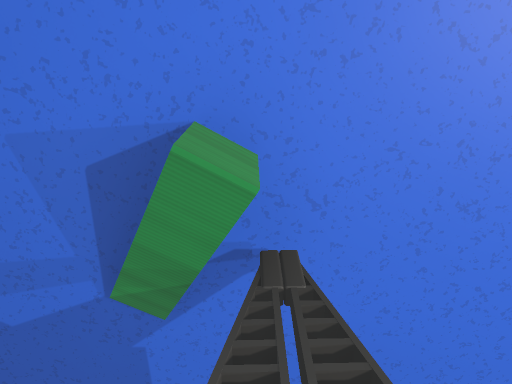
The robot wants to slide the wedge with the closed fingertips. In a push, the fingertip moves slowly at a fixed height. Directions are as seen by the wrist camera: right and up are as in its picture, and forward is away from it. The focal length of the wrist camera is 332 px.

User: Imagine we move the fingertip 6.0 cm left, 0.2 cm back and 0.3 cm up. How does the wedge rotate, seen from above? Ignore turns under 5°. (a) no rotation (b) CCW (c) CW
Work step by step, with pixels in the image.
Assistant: The push goes from (278, 258) to (131, 251).
In the image, it goes mostly left.
The center of mass is at (185, 219).
The push's line passes below the center of mass.
Pushing left, below the center of mass, turns it clockwise.
Answer: c
